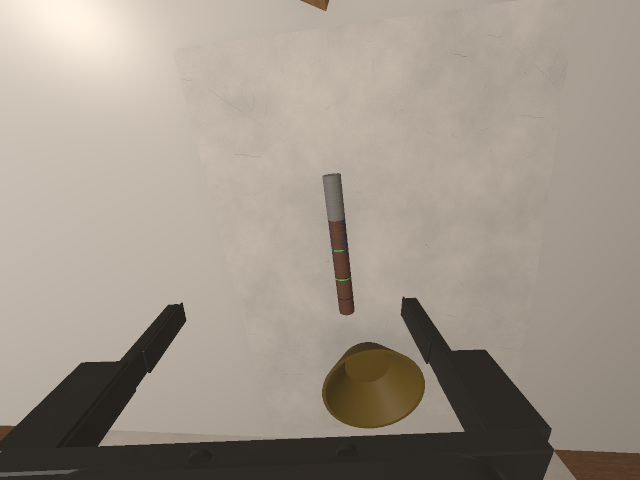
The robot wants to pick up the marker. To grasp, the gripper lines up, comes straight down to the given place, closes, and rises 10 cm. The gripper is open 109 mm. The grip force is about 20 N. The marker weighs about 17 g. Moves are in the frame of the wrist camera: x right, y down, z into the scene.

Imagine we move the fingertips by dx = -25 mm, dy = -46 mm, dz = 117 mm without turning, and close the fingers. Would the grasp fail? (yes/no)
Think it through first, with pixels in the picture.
Open fingertips: (219, 228) and (338, 226)
Their height above the table: 9 mm
Way in: a finger hits the marker at (339, 233).
Answer: yes

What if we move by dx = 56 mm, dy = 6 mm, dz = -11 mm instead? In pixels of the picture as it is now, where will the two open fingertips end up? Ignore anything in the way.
(294, 330) and (527, 323)

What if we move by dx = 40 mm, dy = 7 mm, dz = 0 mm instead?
(264, 325) and (479, 318)
